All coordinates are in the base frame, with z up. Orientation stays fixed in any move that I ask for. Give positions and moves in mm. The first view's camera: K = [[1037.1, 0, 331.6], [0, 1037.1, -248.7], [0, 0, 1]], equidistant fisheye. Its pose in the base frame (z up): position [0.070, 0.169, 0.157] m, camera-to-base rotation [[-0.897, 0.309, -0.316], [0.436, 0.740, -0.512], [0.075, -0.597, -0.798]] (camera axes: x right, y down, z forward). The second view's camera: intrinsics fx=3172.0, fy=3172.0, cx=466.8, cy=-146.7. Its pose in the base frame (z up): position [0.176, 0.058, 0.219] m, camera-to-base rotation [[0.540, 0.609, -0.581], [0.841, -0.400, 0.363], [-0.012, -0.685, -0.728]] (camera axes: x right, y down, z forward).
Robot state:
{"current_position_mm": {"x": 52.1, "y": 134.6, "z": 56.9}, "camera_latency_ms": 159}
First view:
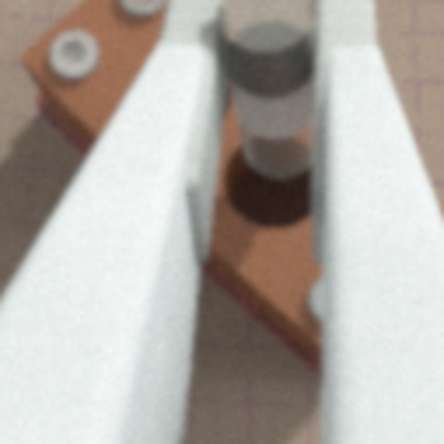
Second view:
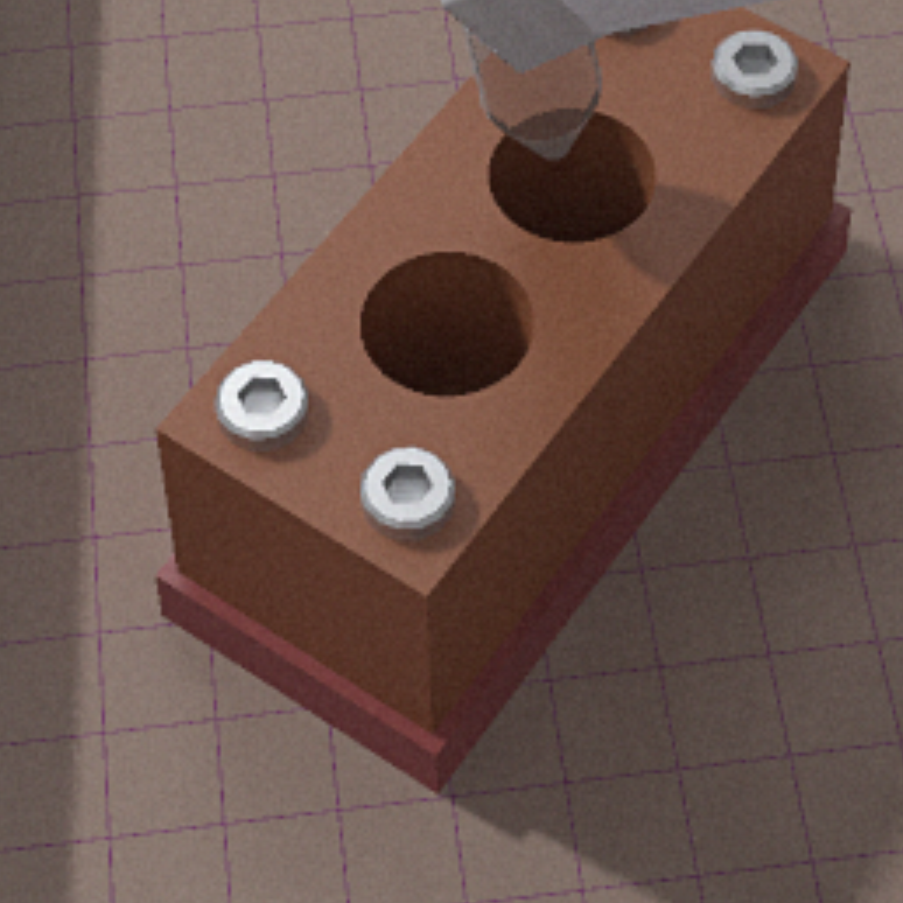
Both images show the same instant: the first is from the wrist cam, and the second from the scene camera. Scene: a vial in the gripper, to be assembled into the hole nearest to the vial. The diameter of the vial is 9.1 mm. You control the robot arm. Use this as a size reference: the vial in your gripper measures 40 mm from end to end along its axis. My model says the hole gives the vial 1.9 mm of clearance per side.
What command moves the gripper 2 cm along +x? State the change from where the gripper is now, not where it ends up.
{"x": 20.0, "y": 0.0, "z": 0.0}
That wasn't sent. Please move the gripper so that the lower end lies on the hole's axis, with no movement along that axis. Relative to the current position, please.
{"x": 1.6, "y": 0.6, "z": 0.0}
